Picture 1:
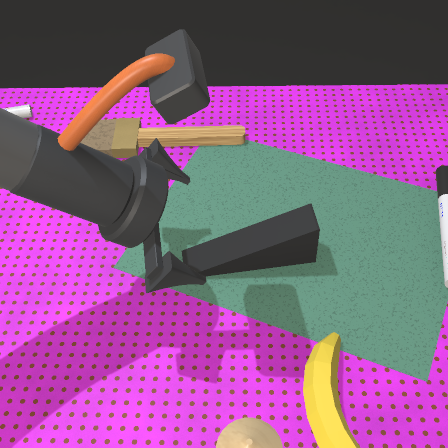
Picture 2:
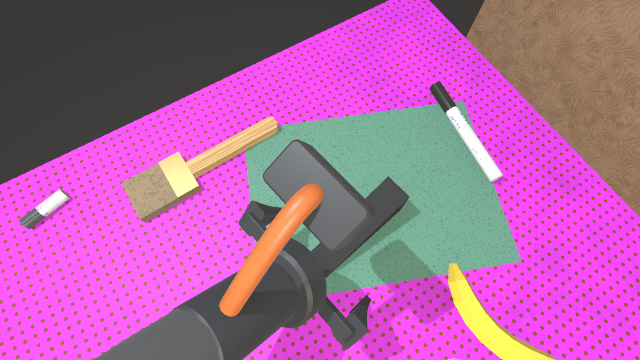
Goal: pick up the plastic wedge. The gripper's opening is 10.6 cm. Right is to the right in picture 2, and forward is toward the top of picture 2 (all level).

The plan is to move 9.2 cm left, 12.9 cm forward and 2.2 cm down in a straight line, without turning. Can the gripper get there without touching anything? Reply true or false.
true
